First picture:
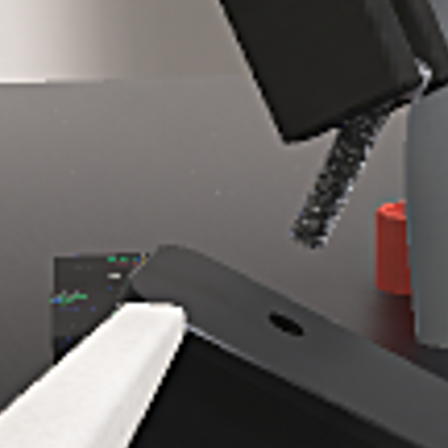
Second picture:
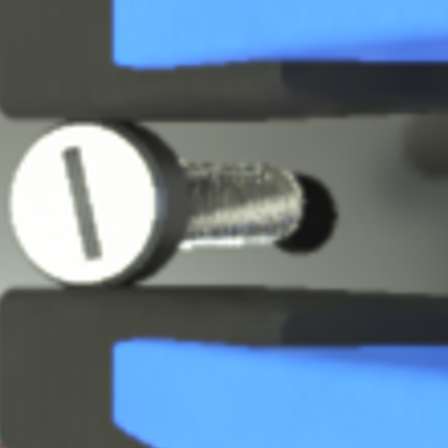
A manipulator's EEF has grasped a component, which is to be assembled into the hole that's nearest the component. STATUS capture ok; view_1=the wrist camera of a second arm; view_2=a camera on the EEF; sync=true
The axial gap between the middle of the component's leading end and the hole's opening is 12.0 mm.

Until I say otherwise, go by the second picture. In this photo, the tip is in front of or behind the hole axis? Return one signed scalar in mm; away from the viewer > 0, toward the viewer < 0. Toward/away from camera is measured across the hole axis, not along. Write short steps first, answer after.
The second picture: tip at [267, 203], hole at [298, 214]
The first picture: tip at [305, 240], hole at [286, 324]
Let g be the gap along the axis, d the offset away from the second picture's camera, and s the offset downward in the second picture
s ≈ -1.0 mm
In the second picture it looks 1.8 mm out along the axis: 0.37 g + 0.93 d + 0.01 s = 1.8
In the first picture it looks 11.1 mm out along the axis: 0.94 g - 0.02 d + 0.34 s = 11.1
Solving: g = 12.1 mm, d = -2.9 mm
Answer: -2.9
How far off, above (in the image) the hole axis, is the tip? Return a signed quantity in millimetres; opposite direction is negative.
1.0
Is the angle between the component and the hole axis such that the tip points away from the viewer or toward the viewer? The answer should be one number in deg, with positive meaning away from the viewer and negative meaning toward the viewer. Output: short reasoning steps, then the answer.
If it were straight, the component would be seen about 22° from end-on
It's seen about 22° from end-on
Its rear end leans 22 - 22 = 0°
Answer: 0
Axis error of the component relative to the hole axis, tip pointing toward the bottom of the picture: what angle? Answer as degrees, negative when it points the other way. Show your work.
Tip at [267, 203]
20 mm back along its center line: [134, 203]
If it were straight, that would be at [134, 224]
The difference has a component of 20.2 px toward the top of the picture
At about 17.59 px/mm, that's 20.2 / 17.59 = 1.1 mm
Its rear end leans asin(1.1 / 20) = 3° that way, so its tip points toward the bottom of the picture
Answer: 3
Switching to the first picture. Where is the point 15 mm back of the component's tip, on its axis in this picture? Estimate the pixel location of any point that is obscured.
[356, 139]
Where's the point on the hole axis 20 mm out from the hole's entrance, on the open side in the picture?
[353, 197]
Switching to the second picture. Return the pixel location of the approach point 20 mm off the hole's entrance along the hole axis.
[177, 234]
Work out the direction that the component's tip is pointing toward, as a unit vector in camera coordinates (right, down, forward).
[0.52, 0.00, 0.86]
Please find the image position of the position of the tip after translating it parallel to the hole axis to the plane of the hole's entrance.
[336, 193]
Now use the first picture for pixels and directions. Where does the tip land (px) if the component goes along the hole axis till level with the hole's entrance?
[266, 316]
